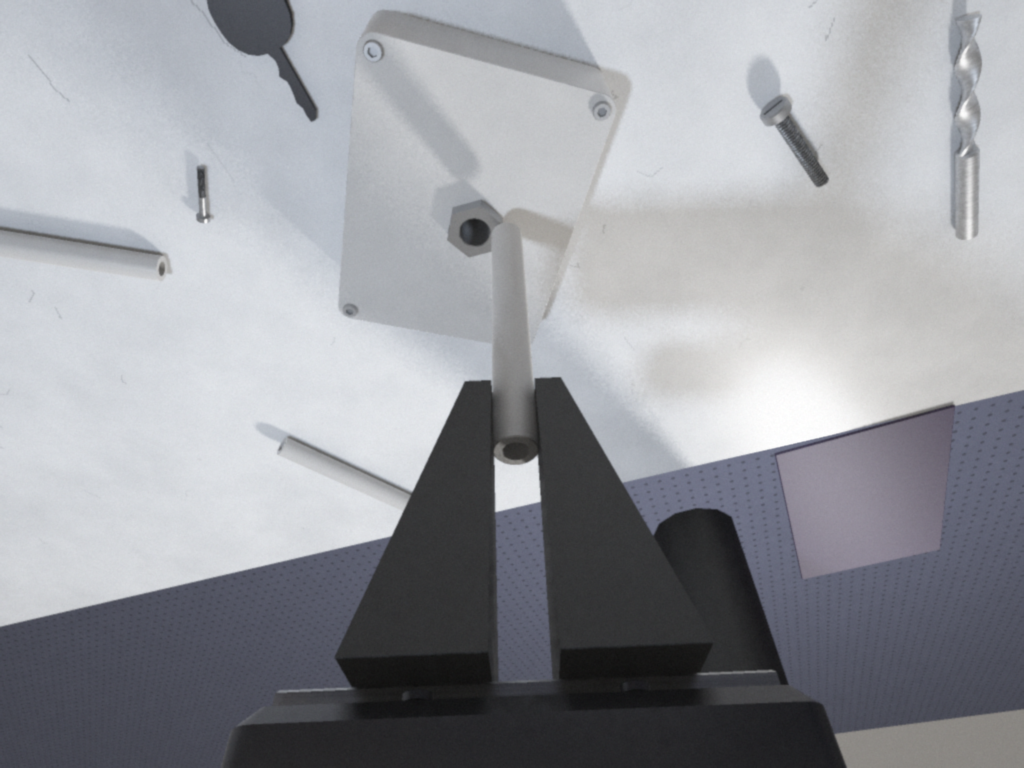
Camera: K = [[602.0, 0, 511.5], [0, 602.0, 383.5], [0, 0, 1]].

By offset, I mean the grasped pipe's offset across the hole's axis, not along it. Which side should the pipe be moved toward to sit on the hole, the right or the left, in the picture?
left
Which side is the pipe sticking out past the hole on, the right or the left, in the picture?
right
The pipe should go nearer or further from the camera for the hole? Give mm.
Further, 3.7 mm.
